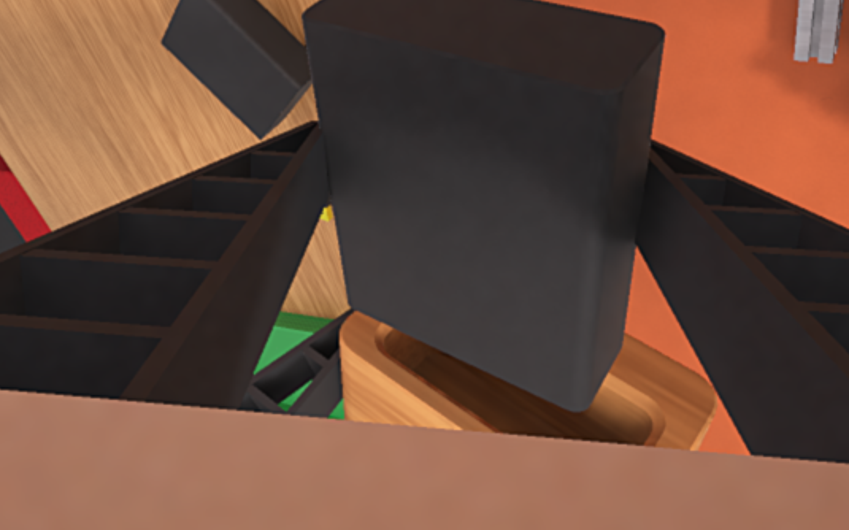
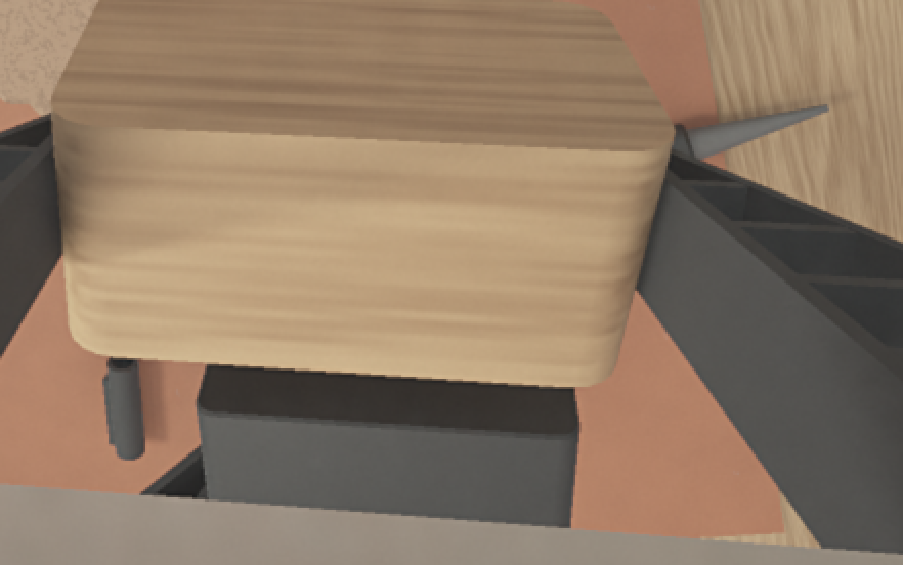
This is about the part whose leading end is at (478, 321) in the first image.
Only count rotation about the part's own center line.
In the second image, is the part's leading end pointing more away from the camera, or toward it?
toward
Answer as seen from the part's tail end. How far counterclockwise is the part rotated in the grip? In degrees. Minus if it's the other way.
-29
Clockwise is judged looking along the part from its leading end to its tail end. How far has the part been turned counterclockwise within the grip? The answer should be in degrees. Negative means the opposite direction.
+29
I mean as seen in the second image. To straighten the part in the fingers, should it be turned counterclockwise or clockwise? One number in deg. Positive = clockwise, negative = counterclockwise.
+29
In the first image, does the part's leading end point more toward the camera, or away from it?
away
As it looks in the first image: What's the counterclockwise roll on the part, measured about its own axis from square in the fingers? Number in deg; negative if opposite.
-29
